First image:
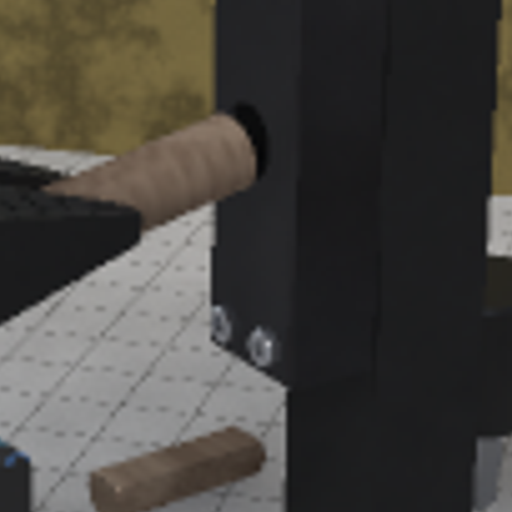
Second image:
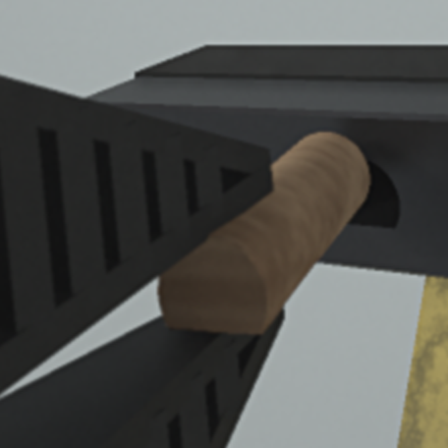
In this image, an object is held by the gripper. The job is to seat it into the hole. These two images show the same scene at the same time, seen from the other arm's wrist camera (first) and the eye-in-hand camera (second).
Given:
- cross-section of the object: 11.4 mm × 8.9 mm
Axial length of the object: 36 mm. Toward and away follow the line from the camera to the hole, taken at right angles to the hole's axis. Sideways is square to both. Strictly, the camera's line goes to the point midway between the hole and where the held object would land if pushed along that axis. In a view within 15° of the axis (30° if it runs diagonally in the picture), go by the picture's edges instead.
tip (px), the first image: (233, 150)
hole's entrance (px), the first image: (246, 141)
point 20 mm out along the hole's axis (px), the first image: (130, 162)
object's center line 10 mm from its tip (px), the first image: (177, 174)
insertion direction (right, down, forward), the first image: [0.81, -0.16, 0.56]
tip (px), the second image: (328, 175)
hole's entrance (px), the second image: (360, 200)
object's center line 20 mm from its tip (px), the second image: (272, 233)
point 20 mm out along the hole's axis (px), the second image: (285, 266)
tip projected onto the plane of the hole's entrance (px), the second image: (349, 159)
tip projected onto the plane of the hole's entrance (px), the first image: (268, 143)

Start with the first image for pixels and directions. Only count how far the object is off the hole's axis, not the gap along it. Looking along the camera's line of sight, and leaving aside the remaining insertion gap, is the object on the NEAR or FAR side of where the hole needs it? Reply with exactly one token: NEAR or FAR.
NEAR

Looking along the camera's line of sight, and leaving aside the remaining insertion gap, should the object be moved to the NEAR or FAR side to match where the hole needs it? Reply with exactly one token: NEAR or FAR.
FAR

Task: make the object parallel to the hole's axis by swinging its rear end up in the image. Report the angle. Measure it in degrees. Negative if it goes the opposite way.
+11

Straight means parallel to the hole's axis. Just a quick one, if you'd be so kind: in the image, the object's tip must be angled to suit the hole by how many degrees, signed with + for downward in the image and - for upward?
+11°

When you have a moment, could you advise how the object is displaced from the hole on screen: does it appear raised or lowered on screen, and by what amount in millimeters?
Lowered, 0.9 mm

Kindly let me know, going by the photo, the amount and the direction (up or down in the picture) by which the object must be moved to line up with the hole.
Up, 0.9 mm

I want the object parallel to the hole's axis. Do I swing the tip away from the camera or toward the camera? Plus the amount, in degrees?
1° away

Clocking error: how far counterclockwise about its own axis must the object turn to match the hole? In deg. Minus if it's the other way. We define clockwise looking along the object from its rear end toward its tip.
0

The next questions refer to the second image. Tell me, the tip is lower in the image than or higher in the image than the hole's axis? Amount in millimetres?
5.3 mm higher

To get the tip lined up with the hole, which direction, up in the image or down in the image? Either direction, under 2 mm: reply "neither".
down
